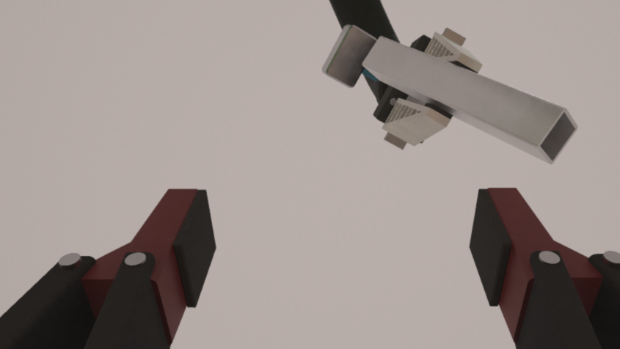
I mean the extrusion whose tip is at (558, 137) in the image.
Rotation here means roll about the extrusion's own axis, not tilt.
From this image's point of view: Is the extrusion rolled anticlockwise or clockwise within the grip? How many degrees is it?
7.2° clockwise
